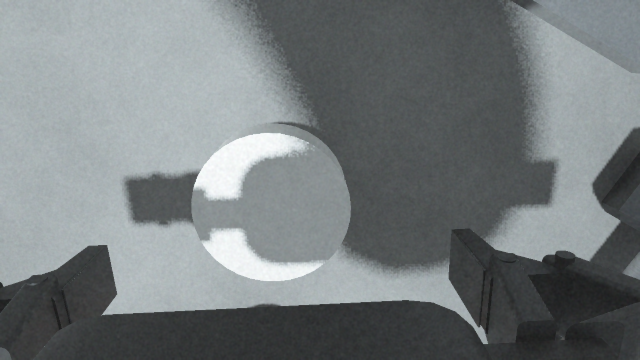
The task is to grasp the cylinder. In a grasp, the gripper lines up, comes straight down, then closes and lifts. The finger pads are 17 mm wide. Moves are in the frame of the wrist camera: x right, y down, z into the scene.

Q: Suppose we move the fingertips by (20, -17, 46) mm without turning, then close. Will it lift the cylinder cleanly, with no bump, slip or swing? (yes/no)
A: no

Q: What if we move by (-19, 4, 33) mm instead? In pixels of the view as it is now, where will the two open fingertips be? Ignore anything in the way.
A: (104, 263) and (375, 250)

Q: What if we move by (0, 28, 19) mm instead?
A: (138, 335) and (433, 321)

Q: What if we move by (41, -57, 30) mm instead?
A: (258, 103) and (533, 92)

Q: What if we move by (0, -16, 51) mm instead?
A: (169, 208) and (414, 198)

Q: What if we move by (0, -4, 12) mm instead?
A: (130, 251) and (438, 237)

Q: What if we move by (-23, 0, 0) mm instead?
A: (40, 270) and (378, 254)
